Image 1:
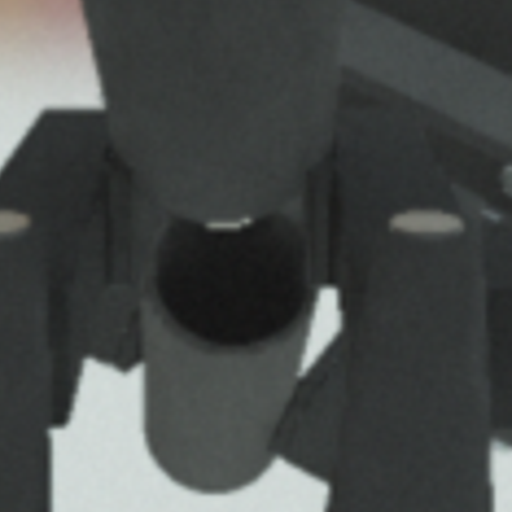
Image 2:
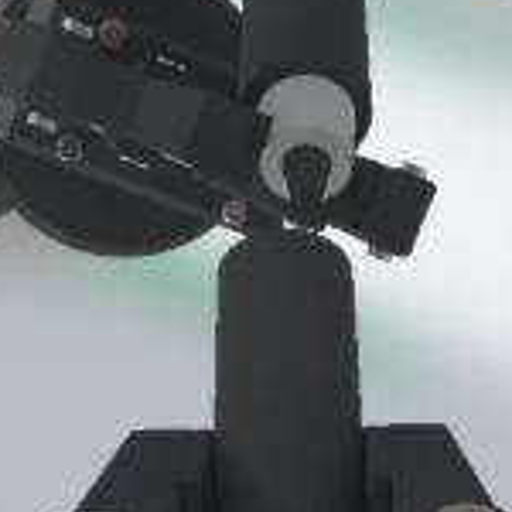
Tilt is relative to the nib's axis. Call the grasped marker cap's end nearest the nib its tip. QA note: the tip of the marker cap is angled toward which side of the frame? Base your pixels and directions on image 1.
Right

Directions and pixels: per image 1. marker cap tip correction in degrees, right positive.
-4

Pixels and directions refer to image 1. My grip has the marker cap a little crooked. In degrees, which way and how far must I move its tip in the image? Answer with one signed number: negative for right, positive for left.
4°

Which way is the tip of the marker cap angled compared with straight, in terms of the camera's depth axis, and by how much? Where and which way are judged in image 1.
Away from the camera, 5°

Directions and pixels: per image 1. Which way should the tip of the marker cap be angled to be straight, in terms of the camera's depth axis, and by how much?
Toward the camera, 5°

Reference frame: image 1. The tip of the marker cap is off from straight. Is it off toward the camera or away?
away

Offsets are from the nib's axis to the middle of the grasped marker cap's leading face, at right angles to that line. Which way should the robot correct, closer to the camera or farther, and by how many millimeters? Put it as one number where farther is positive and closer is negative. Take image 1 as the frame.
+5.2 mm
